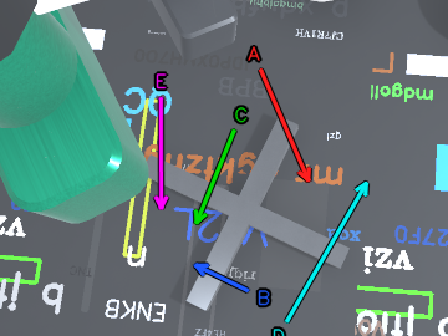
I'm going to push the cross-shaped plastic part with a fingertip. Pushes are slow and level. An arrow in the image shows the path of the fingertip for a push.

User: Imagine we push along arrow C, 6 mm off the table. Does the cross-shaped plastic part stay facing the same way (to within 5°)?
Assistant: No

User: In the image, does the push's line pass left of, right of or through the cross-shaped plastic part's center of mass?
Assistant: Left of it

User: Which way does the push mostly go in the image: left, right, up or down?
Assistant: down
